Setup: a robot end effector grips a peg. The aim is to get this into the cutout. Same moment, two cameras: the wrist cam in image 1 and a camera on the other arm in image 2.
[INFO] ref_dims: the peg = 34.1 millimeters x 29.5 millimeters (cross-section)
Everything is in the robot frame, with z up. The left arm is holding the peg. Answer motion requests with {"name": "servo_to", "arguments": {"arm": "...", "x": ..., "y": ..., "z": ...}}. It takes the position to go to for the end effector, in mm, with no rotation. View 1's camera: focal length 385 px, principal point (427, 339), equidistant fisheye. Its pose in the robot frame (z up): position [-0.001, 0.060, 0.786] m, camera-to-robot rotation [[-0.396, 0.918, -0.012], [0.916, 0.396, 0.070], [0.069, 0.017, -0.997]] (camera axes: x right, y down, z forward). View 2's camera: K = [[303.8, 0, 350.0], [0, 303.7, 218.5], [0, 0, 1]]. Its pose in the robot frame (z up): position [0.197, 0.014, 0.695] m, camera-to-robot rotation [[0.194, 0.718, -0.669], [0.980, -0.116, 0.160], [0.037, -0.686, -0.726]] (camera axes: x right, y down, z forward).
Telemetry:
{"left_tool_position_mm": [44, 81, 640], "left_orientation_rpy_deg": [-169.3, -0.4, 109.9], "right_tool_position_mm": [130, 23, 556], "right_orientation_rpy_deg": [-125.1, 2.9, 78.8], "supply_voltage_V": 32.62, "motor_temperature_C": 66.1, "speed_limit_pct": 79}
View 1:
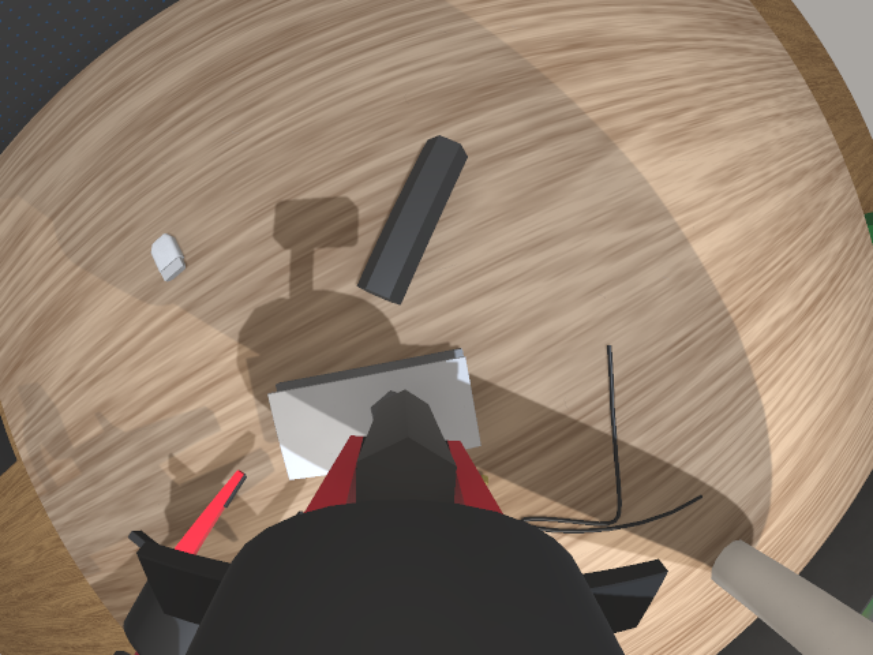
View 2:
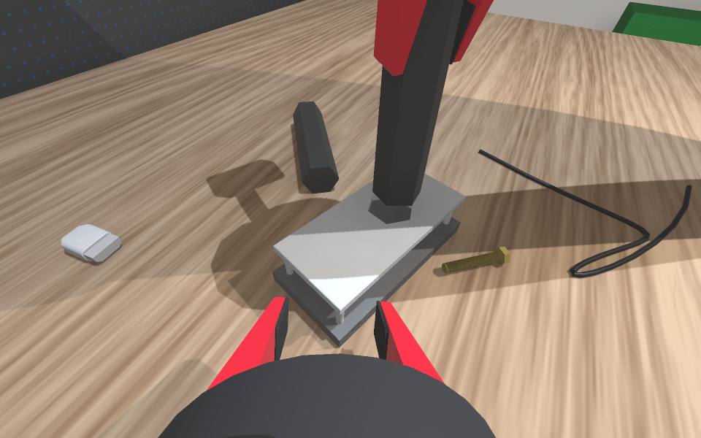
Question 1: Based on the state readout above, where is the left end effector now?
[44, 81, 640]

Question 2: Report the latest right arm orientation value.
[-125.1, 2.9, 78.8]
